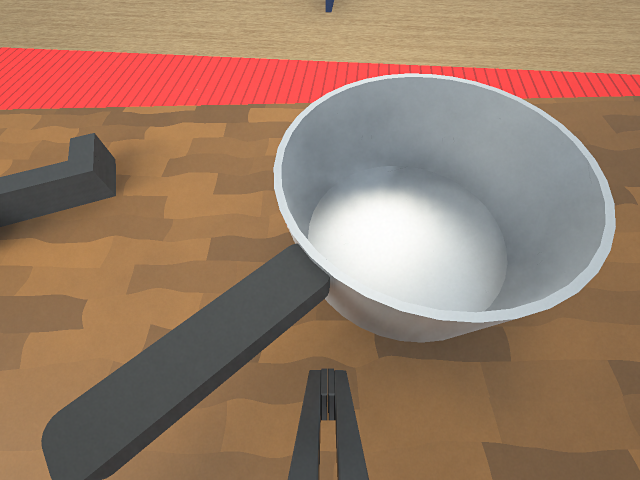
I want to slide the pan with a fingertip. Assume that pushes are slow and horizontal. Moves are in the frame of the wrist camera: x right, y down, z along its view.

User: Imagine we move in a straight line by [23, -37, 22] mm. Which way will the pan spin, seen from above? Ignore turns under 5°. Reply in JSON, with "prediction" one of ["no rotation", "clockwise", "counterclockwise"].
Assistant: {"prediction": "no rotation"}

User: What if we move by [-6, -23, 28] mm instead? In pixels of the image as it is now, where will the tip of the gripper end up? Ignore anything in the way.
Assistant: [313, 308]

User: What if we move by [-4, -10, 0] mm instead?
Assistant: [318, 354]

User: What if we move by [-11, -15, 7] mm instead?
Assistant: [302, 336]

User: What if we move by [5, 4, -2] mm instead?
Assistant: [341, 391]
